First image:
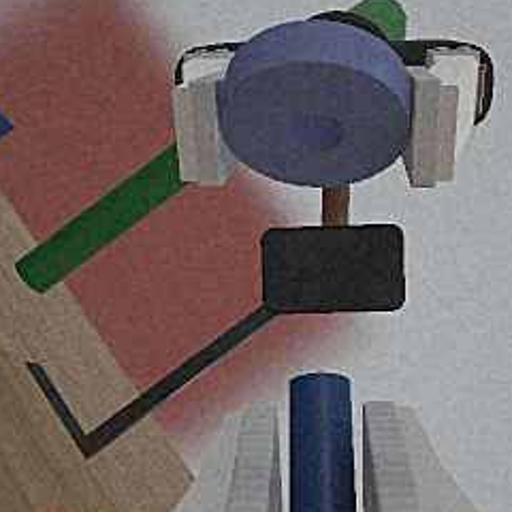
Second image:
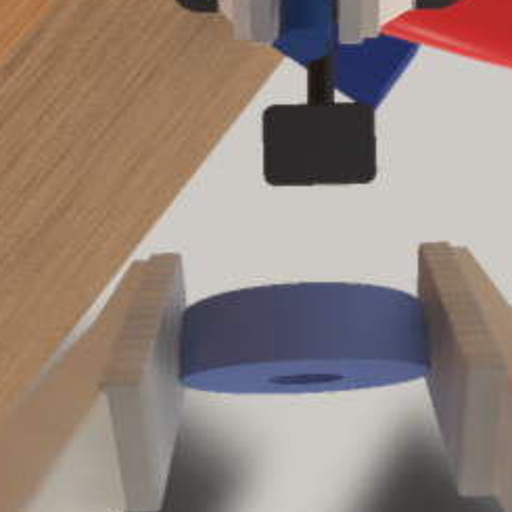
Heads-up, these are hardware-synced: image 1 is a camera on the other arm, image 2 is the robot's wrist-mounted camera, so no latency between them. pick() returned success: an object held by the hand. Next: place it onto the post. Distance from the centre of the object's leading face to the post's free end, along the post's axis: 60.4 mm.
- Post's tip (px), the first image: (319, 382)
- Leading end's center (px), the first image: (315, 133)
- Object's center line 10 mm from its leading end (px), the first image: (317, 100)
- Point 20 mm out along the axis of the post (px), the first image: (317, 293)
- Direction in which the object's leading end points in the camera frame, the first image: [-0.03, 0.91, -0.42]
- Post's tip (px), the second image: (304, 45)
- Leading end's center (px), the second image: (302, 313)
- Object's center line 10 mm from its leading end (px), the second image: (305, 369)
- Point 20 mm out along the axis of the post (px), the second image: (302, 120)
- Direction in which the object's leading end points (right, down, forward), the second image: [-0.04, -0.88, 0.47]
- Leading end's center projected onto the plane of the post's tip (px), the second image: (307, 54)
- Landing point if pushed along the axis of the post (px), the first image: (322, 377)
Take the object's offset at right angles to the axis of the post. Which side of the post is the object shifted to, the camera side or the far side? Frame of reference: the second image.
The far side, 3.5 mm.
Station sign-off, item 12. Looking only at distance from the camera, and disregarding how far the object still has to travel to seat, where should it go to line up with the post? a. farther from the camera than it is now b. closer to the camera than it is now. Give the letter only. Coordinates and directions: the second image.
b
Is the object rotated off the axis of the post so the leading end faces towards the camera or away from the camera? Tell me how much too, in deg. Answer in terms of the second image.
0 degrees
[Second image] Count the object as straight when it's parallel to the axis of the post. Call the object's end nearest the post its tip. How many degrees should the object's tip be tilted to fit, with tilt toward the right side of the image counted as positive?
3°
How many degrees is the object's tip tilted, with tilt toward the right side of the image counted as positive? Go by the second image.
-3°
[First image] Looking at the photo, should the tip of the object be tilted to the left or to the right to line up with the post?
To the right.
